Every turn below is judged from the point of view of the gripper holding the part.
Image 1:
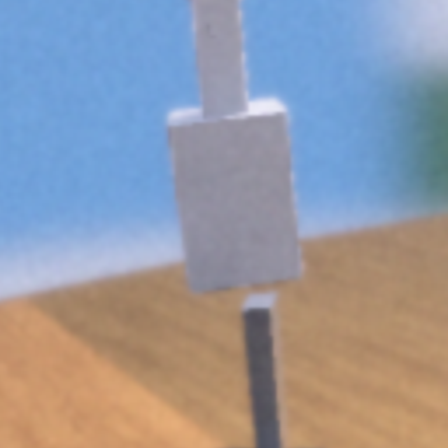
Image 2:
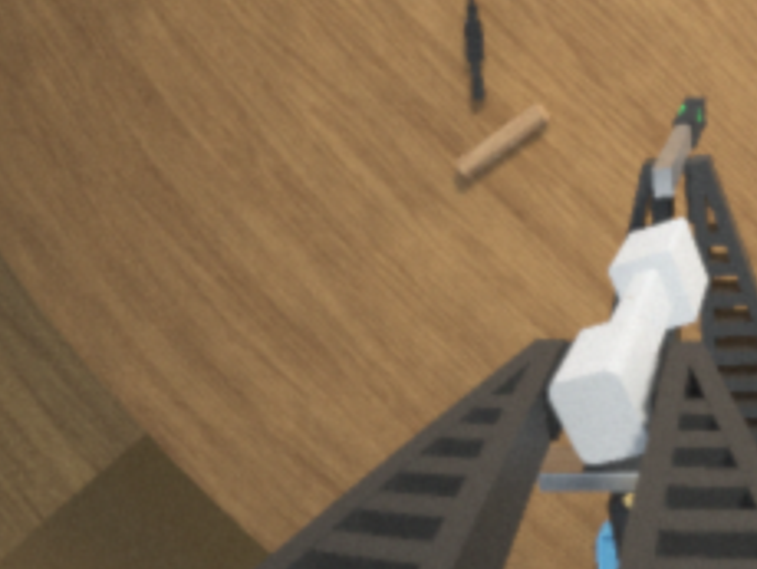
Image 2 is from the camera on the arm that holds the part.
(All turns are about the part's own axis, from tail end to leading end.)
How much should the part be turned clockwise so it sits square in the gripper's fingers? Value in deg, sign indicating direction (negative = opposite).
+18.2

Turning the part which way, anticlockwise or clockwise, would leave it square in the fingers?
Clockwise
